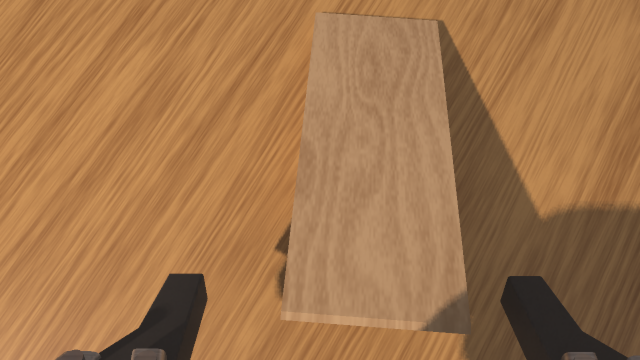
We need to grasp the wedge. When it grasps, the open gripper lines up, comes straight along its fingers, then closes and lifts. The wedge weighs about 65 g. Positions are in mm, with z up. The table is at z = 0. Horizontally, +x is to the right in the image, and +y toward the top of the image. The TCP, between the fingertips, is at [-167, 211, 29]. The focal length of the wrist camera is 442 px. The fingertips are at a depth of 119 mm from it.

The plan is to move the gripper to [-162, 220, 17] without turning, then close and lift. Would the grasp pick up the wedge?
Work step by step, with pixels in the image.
Open fingertips: [234, 256] and [502, 258]
Their height above the table: 17 mm
Way in: clear.
The fingers overlap it by 29 mm from their tips.
Width at the pads: 46 mm
Once gripped, the pads press on it head-on.
Weight: about 65 g
Center of mass: [370, 191]
The pads can hold that.
Answer: Yes
